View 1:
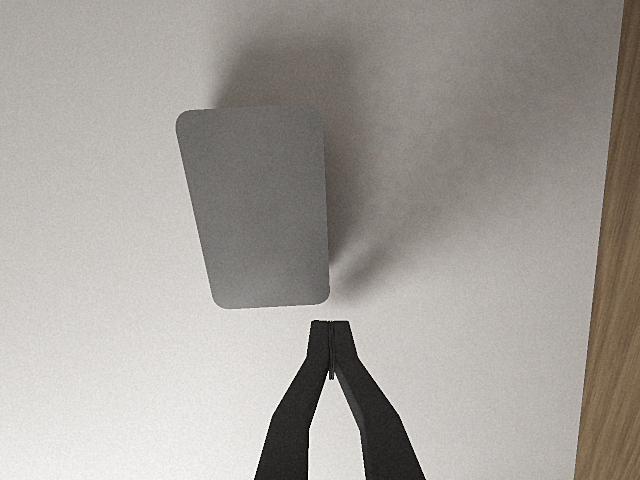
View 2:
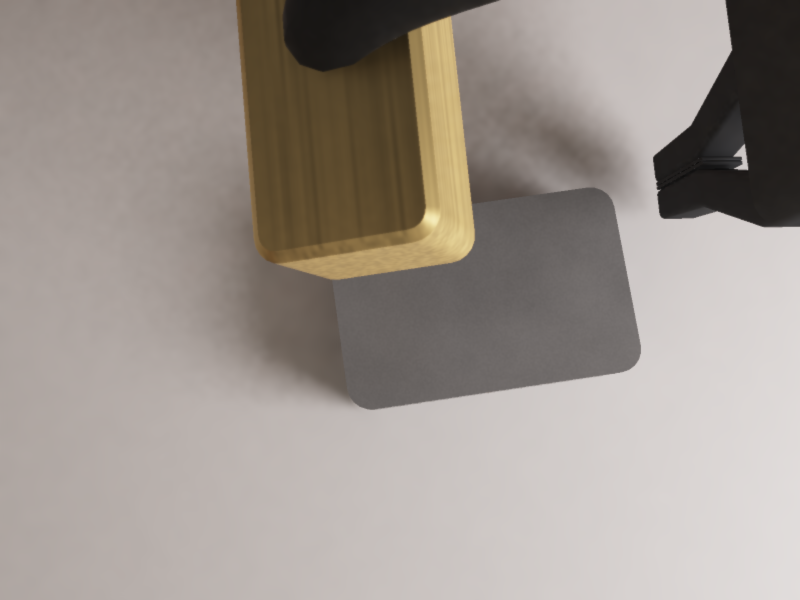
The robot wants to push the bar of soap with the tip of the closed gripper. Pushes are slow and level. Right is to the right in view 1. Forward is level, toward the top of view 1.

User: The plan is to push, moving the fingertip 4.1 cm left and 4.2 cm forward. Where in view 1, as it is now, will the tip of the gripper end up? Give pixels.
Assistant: (248, 259)

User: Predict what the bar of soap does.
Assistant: It slides, and turns clockwise by about 15° (seen from above).
